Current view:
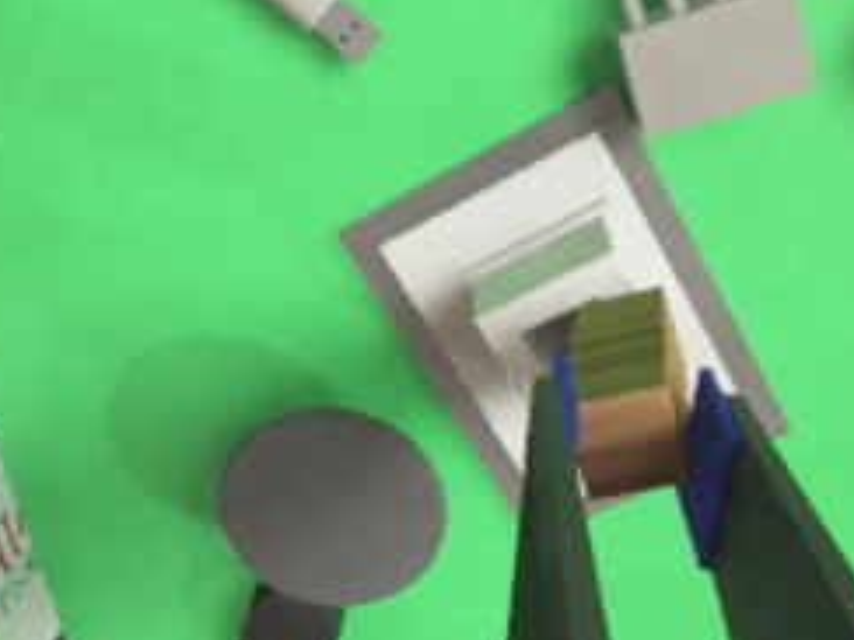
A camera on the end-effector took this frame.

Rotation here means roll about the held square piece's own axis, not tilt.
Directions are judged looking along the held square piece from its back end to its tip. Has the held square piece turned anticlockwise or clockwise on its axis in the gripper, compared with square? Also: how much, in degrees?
24 deg anticlockwise

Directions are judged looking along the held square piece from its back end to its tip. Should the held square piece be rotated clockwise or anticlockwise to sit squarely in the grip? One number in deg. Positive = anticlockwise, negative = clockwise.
-24
